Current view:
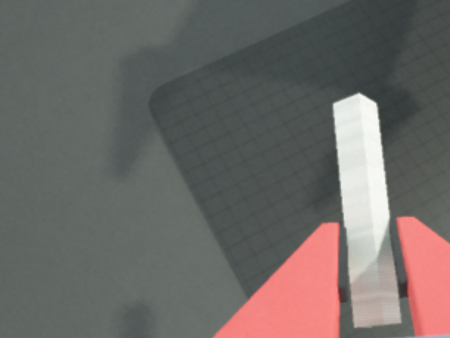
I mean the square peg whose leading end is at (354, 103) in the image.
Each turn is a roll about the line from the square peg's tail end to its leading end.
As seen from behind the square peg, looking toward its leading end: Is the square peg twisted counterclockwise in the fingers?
yes
